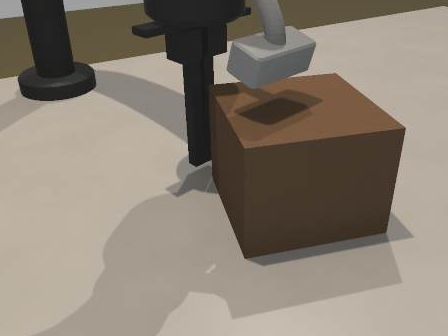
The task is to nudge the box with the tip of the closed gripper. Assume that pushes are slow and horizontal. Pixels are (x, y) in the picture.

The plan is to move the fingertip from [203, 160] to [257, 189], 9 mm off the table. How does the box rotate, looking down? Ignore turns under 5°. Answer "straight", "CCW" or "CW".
CCW

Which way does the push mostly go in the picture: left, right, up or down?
right
